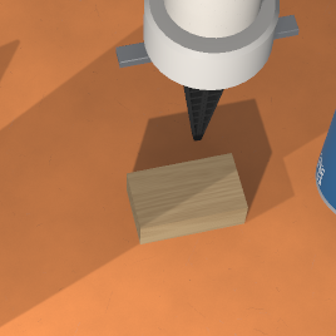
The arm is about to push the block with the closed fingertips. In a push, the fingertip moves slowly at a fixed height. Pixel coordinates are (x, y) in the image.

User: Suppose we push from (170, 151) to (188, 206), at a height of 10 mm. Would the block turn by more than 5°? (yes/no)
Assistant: no
